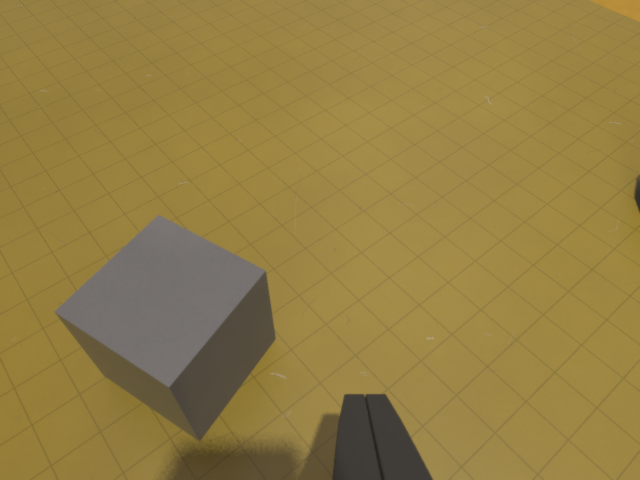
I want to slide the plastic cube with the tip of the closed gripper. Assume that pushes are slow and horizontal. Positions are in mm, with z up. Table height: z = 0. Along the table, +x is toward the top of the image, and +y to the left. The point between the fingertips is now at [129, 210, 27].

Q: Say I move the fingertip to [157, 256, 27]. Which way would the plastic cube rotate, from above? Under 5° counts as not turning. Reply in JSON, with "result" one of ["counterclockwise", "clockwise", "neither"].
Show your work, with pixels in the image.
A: The push goes from [364, 426] to [180, 316].
In the image, it goes mostly left.
The center of mass is at [178, 327]. Projected to the push's height, it's at [171, 310].
The push's line passes through the center of mass.
Pushing left, through the center of mass, slides it with almost no turn.
Answer: {"result": "neither"}

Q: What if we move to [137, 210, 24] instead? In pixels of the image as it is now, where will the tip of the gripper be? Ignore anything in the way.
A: [361, 396]

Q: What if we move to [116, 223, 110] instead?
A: [281, 235]
